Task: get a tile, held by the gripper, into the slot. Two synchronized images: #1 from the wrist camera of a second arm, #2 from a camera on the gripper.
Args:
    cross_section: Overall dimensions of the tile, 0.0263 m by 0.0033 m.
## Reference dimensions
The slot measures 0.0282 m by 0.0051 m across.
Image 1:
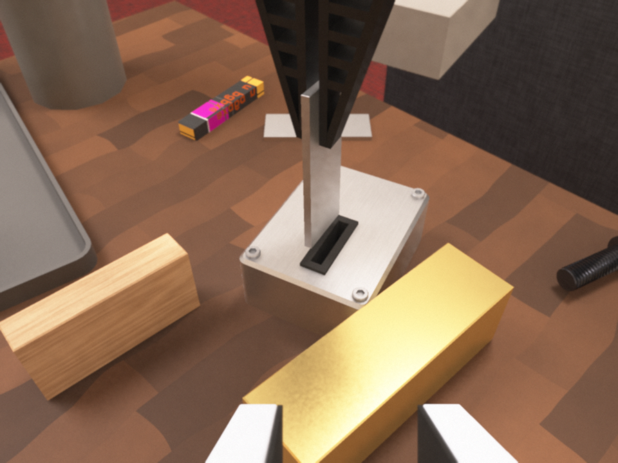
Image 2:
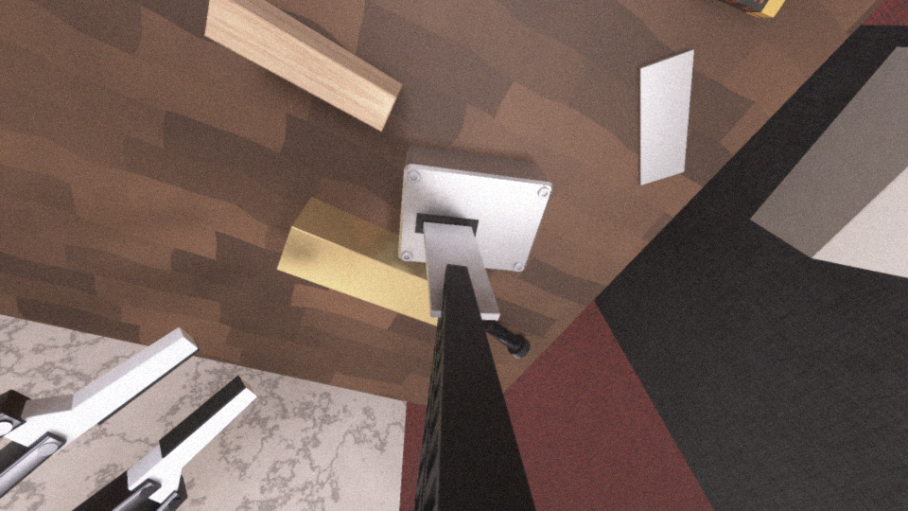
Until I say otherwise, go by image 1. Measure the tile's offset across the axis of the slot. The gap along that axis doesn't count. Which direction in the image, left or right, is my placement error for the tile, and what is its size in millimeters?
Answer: Left, 4 mm

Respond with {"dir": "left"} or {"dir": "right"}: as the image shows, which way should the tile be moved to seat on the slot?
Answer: {"dir": "right"}

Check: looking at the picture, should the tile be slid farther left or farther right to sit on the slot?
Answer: Farther right

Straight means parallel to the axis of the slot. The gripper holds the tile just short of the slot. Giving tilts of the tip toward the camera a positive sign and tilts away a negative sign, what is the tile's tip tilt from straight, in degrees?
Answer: +4°

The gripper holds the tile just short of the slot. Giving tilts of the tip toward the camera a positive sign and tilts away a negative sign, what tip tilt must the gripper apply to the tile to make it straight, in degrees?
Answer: -4°

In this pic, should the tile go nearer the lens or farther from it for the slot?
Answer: Nearer

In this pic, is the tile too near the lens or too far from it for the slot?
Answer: Too far

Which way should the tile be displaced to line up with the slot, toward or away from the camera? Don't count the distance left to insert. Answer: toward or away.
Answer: toward
